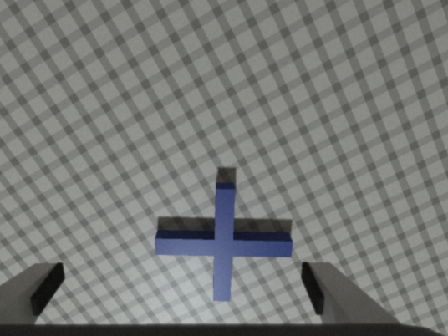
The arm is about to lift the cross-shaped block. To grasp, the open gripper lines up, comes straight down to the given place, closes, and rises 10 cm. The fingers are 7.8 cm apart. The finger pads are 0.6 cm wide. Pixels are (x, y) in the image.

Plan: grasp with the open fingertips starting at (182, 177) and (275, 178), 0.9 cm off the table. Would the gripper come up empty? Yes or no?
Yes
